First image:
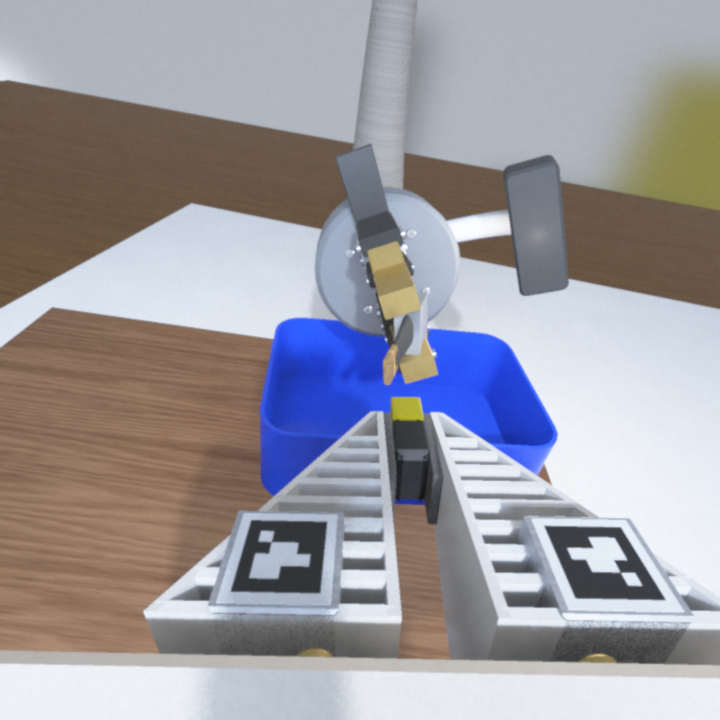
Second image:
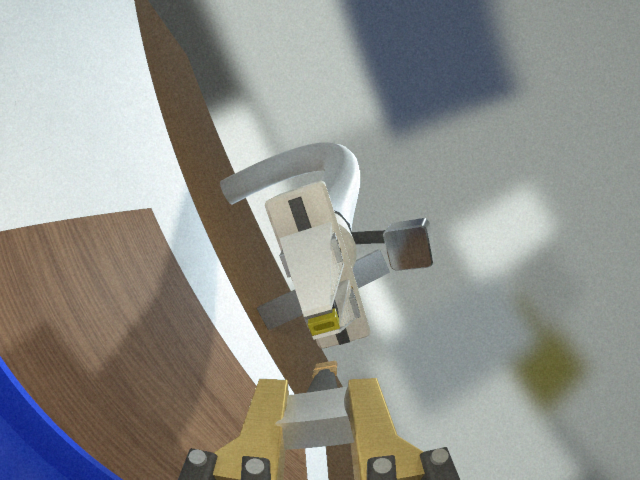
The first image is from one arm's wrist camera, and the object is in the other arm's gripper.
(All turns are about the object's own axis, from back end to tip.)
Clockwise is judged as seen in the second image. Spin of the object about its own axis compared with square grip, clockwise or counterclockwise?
counterclockwise
